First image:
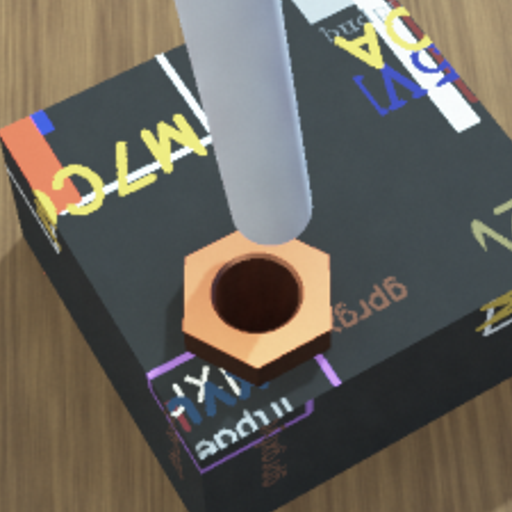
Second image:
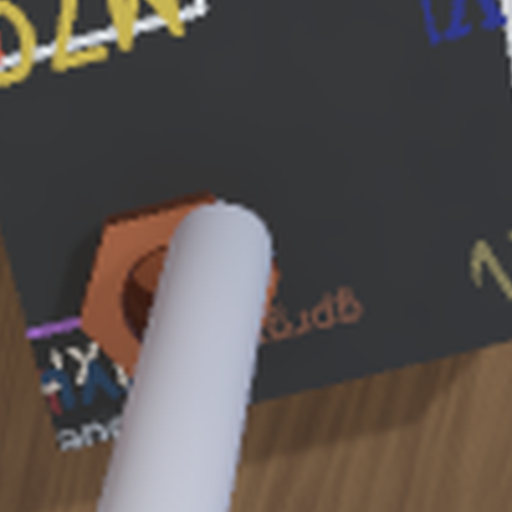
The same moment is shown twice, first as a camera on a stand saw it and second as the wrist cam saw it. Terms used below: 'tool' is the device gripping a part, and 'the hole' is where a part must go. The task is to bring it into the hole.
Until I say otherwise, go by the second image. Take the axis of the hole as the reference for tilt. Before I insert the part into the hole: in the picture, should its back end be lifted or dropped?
Lifted

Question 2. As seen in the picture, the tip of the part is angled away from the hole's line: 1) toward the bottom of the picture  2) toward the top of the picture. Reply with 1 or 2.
2

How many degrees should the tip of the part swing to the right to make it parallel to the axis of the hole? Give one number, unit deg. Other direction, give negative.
-6

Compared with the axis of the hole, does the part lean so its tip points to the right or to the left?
Right

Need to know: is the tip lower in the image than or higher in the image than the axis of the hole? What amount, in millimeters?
Higher, 7.8 mm
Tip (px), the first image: [271, 207]
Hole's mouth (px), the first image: [257, 292]
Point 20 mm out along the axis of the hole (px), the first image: [254, 217]
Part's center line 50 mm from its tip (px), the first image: [237, 45]
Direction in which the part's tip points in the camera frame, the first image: [0.08, 0.42, 0.90]
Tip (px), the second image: [221, 252]
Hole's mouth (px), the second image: [178, 301]
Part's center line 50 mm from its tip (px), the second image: [176, 451]
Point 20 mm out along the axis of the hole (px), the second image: [181, 346]
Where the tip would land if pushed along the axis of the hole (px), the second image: [218, 235]
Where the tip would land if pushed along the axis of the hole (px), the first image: [272, 240]
